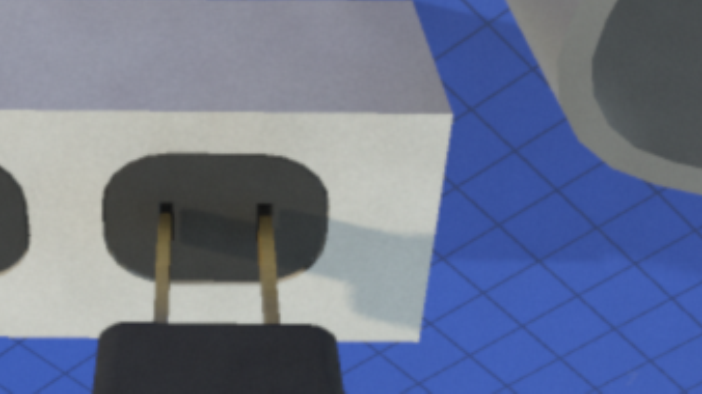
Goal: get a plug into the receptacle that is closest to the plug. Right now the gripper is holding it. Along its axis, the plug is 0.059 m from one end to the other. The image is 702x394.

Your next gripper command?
It's lined up and straight, so slide it straight in.
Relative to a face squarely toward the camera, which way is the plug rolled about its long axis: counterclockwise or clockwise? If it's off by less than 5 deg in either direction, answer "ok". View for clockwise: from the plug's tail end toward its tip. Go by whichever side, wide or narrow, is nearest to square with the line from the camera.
ok
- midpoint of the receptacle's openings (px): (215, 221)
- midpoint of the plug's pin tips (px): (214, 231)
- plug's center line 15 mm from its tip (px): (216, 344)
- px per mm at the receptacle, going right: 7.7
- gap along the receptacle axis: 1.4 mm
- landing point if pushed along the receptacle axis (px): (214, 221)
